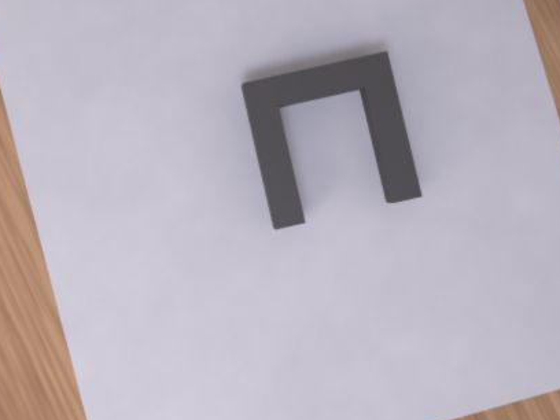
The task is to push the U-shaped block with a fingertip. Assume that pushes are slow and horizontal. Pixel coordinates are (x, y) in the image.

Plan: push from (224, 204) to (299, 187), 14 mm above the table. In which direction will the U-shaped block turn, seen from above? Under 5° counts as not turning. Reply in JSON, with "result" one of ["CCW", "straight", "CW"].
{"result": "CCW"}
